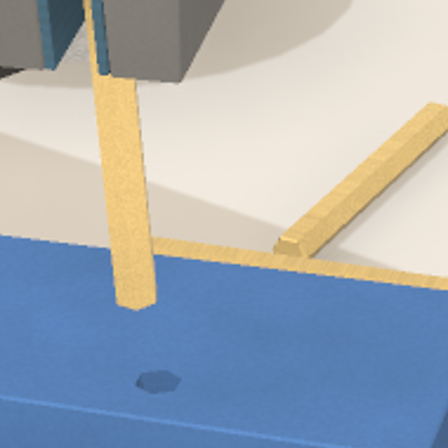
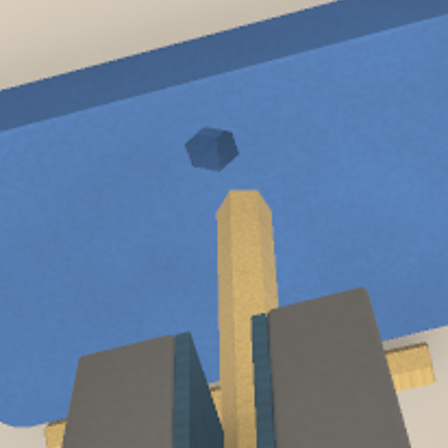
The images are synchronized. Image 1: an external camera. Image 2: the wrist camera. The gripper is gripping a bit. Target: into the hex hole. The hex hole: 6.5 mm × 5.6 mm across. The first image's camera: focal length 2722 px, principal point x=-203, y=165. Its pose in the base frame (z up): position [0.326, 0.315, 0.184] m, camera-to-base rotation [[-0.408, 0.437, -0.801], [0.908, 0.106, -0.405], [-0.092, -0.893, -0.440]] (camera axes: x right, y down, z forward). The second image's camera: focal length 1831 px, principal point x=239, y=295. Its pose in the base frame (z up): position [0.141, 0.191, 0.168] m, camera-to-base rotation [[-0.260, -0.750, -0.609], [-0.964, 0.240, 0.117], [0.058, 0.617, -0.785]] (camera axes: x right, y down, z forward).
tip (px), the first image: x=137, y=298
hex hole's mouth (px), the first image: x=158, y=381
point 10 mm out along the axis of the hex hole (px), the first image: x=155, y=317
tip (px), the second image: x=243, y=209
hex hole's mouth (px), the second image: x=212, y=149
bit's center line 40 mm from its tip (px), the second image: x=253, y=411
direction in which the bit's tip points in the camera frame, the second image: [-0.02, -0.50, 0.87]
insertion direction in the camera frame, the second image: [-0.06, -0.62, 0.78]
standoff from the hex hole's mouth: 11.9 mm
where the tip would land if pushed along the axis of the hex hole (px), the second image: x=237, y=150
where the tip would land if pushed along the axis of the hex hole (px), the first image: x=140, y=375

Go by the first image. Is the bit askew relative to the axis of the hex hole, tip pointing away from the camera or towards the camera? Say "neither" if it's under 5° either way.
away

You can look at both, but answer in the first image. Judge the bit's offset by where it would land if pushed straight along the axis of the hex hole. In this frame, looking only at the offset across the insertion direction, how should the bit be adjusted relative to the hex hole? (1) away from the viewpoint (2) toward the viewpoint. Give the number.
2

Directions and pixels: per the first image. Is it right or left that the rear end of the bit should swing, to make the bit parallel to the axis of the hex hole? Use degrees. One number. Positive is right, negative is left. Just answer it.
3

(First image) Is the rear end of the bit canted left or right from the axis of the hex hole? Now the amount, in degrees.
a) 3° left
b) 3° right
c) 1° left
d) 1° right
a

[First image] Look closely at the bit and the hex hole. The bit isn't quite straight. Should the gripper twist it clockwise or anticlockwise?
clockwise

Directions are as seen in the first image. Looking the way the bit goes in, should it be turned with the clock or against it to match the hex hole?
With it

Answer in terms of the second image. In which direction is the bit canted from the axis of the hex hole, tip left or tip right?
right

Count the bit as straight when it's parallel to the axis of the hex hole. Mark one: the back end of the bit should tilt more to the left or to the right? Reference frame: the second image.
right
